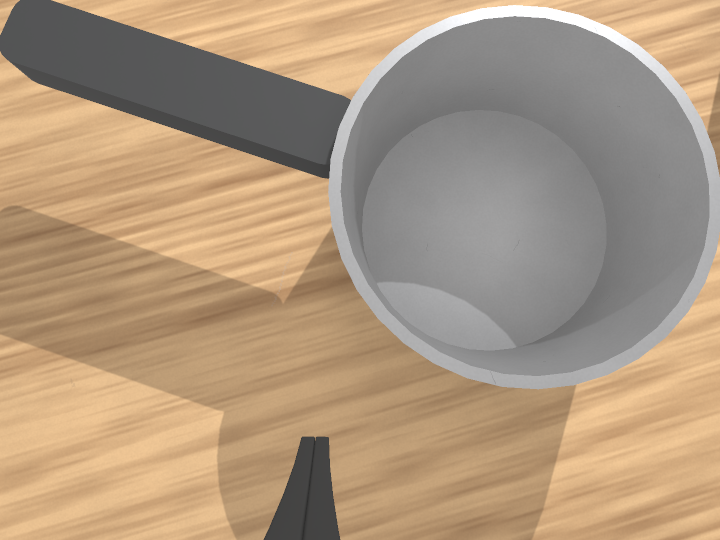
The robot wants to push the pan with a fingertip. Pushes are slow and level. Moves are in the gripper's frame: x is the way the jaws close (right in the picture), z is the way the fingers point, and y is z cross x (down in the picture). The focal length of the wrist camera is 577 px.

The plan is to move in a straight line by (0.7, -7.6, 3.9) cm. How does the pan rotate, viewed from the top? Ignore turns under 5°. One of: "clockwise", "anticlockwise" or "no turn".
clockwise
